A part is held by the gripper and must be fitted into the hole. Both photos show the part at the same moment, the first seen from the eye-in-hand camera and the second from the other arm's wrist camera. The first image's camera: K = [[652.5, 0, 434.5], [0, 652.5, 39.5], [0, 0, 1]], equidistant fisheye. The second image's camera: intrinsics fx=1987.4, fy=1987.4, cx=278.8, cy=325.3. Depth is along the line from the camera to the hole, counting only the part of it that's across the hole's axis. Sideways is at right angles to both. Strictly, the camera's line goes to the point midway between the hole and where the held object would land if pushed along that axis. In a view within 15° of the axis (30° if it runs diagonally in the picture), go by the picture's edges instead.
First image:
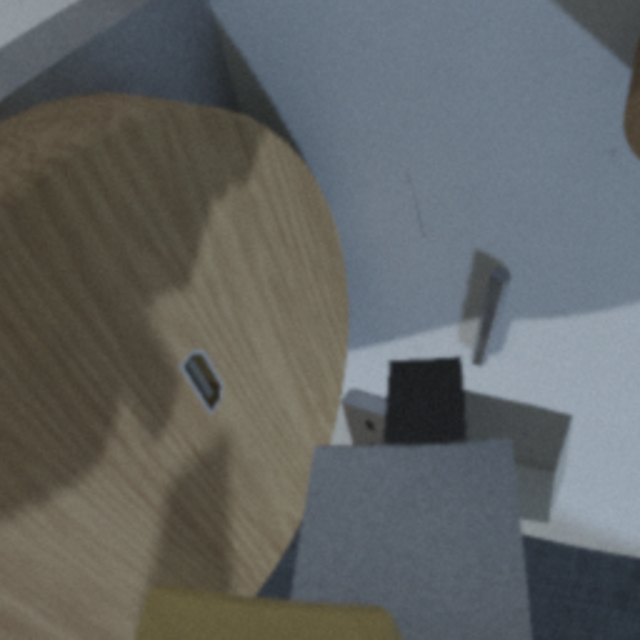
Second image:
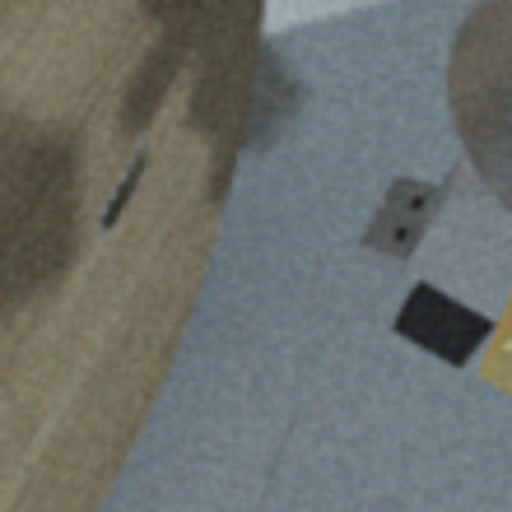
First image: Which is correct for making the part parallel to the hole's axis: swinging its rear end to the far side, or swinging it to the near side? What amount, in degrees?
Near side, 1°
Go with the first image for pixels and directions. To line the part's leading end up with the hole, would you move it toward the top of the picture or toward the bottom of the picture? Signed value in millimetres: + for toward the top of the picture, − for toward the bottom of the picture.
-2.6
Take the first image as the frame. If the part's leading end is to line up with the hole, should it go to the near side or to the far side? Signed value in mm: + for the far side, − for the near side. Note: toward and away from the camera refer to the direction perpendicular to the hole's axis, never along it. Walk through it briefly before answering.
The first image: tip at (353, 417), hole at (204, 379)
The second image: tip at (376, 221), hole at (125, 189)
Let g be the gap along the axis, d the offset away from the first image's camera, and s the offset downward in the first image
s ≈ -2.6 mm
In the first image it looks 23.1 mm out along the axis: 0.82 g + 0.57 d + 0.01 s = 23.1
In the second image it looks -5.0 mm across the axis (down is positive): 0.98 d - 0.22 s = -5.0
Solving: g = 32.2 mm, d = -5.7 mm
Answer: 5.7
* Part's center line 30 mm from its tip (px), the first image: (546, 469)
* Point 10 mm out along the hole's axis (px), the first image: (248, 397)
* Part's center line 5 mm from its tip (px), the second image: (413, 232)
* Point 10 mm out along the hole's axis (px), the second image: (196, 210)
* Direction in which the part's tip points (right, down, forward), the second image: [-0.92, -0.29, 0.25]
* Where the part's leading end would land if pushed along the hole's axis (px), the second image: (145, 155)
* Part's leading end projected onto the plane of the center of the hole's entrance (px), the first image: (192, 359)
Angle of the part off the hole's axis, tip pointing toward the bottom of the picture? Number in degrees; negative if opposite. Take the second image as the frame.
-1
